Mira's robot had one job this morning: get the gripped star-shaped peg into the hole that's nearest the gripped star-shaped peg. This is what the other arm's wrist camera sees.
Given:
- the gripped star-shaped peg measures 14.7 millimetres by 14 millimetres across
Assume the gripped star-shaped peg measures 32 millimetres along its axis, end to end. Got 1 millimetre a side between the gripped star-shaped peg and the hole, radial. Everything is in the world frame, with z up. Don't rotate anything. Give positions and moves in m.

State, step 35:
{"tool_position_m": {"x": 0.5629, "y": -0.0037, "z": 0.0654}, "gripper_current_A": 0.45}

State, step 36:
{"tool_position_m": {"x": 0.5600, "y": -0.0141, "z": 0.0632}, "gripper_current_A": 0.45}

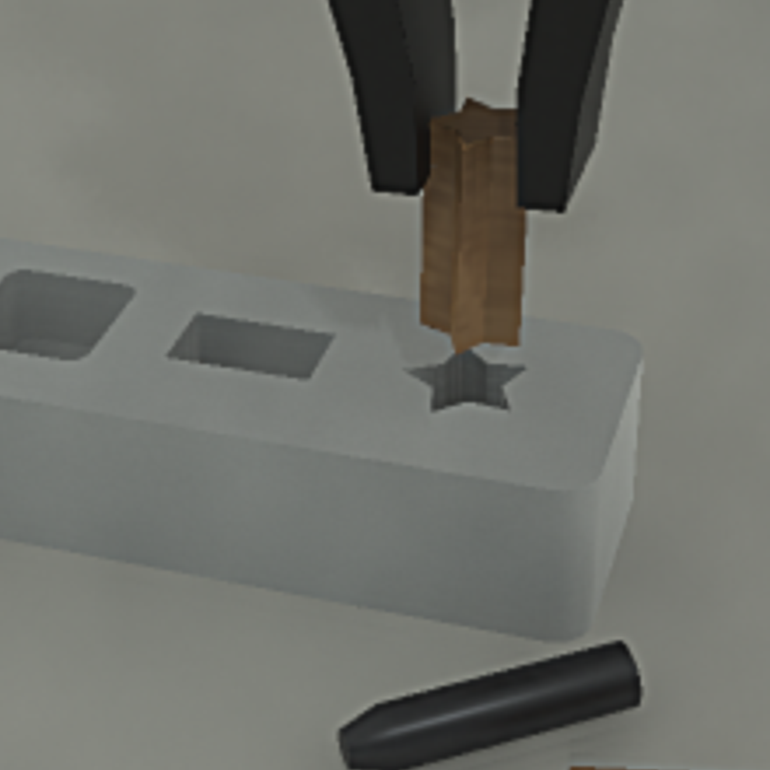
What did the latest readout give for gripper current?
0.45 A
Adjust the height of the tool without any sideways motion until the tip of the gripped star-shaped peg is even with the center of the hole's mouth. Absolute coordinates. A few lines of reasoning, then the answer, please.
Now at {"x": 0.5600, "y": -0.0141, "z": 0.0632}
Move by {"x": 0.0000, "y": 0.0000, "z": -0.0116}
x: 0.5600 + 0.0000 = 0.5600
y: -0.0141 + 0.0000 = -0.0141
z: 0.0632 - 0.0116 = 0.0516
So: {"x": 0.5600, "y": -0.0141, "z": 0.0516}
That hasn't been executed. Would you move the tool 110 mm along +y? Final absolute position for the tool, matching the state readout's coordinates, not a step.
{"x": 0.5600, "y": 0.0959, "z": 0.0632}
